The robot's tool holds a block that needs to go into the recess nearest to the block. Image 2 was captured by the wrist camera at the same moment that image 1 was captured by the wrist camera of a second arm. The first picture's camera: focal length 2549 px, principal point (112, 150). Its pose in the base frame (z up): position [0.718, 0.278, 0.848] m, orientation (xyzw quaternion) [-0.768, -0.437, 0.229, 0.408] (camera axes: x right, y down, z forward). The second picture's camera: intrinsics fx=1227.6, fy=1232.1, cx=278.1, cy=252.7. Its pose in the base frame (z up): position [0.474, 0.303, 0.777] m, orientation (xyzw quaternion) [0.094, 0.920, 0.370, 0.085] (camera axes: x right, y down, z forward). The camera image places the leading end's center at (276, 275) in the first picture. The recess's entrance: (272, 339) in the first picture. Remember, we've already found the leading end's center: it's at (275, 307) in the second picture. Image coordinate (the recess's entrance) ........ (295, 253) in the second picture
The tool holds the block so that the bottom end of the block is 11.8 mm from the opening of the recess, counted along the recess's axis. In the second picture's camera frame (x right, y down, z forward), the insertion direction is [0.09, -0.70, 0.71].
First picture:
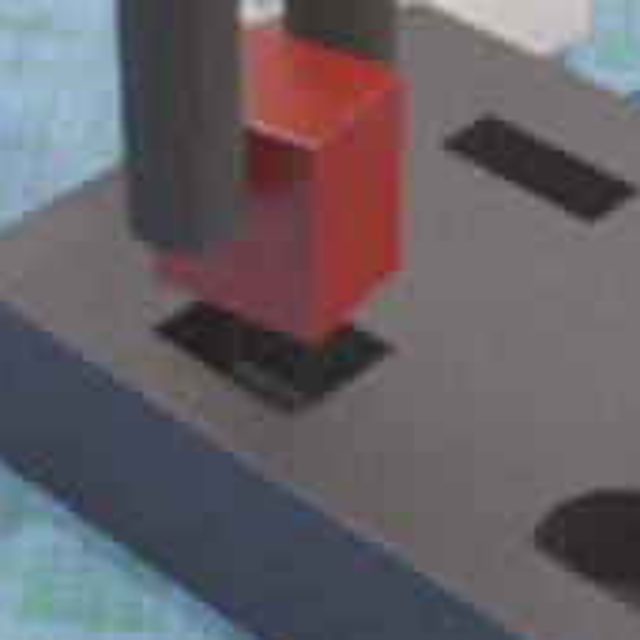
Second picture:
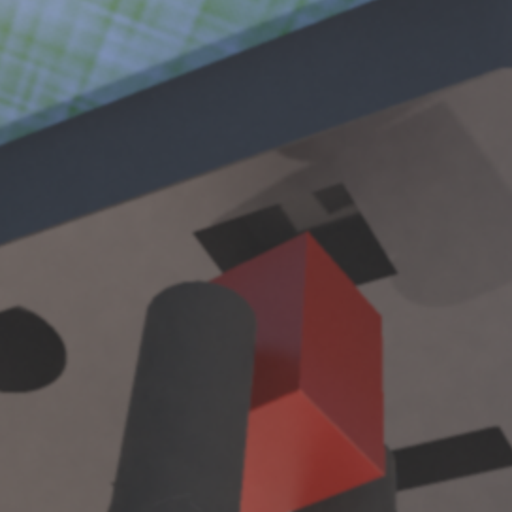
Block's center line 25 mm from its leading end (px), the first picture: (274, 101)
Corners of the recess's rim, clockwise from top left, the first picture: (148, 330), (253, 265), (397, 349), (292, 420)
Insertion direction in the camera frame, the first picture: [0.00, 0.83, 0.56]
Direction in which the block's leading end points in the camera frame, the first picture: [0.05, 0.84, 0.54]
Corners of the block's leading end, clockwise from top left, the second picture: (168, 299), (307, 230), (382, 315), (246, 376)
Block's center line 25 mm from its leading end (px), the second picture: (264, 447)
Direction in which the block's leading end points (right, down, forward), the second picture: [0.05, -0.67, 0.74]
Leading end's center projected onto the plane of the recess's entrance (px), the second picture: (282, 249)
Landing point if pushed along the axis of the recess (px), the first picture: (273, 350)

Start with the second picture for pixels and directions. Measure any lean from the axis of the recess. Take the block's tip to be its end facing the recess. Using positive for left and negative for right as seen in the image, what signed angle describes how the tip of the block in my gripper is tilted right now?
2°

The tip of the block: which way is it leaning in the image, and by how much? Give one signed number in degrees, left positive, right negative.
2°

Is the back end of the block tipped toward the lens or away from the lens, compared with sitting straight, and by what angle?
Toward the lens, 3°

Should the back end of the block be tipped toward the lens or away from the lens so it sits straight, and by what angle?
Away from the lens, 3°

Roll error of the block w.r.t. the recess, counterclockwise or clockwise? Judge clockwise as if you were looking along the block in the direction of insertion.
Counterclockwise

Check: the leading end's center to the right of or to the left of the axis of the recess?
Left

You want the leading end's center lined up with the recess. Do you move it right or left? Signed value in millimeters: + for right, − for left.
2.0
